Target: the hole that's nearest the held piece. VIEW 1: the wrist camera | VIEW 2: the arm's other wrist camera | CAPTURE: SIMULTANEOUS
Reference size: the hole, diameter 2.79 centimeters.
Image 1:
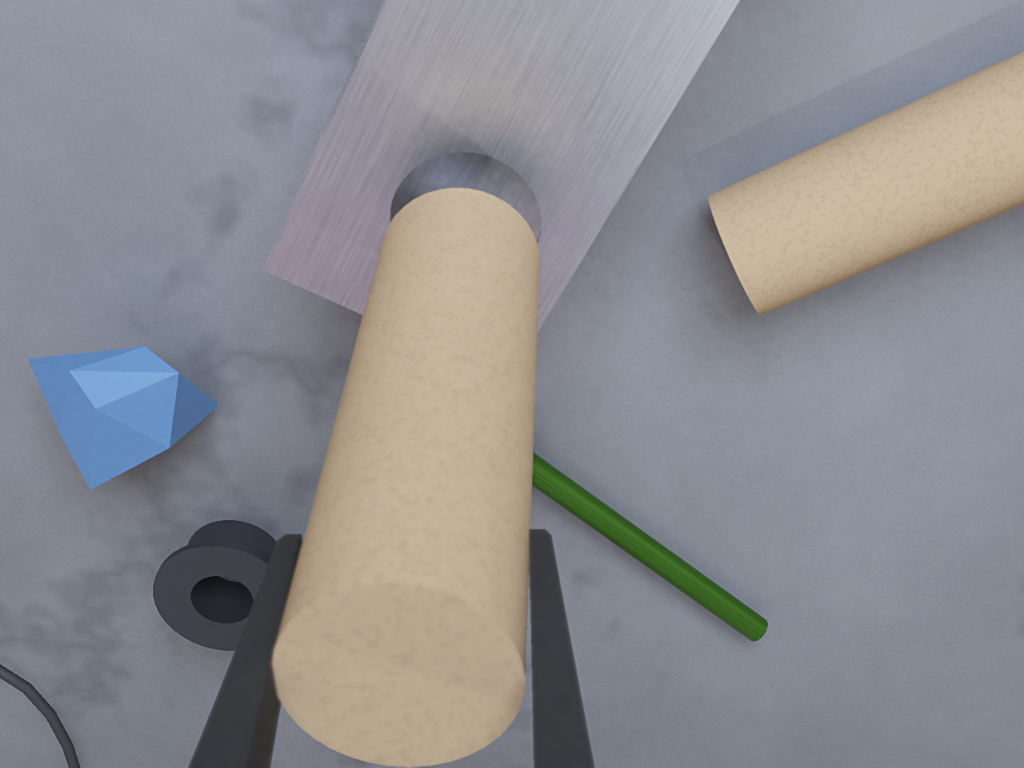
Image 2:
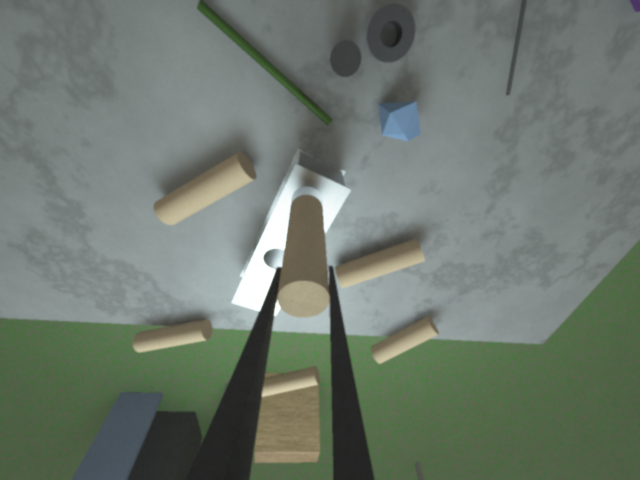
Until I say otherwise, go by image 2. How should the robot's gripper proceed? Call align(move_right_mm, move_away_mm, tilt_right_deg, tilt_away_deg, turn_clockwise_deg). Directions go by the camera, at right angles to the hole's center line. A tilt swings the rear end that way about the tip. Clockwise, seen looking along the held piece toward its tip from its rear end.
align(0.1, 0.0, 0, 0, 0)

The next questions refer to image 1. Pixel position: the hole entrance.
[465, 223]

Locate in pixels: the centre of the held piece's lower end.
[460, 261]

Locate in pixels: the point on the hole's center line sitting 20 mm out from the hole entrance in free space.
[457, 274]

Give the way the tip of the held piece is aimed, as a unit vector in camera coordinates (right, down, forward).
[0.03, -0.54, 0.84]

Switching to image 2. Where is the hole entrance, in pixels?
[306, 201]

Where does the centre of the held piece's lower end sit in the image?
[306, 209]

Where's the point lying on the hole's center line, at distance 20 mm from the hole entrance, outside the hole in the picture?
[306, 212]

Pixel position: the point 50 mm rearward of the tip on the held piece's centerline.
[305, 244]

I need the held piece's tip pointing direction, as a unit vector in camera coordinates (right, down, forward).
[-0.04, -0.56, 0.83]

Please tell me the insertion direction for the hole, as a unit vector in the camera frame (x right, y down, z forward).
[-0.04, -0.56, 0.83]

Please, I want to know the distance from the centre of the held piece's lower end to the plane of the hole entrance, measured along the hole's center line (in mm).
15.2 mm

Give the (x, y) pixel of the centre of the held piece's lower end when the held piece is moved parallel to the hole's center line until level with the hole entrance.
[306, 201]

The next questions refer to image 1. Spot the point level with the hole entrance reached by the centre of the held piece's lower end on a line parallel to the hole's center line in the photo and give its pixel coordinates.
[465, 223]
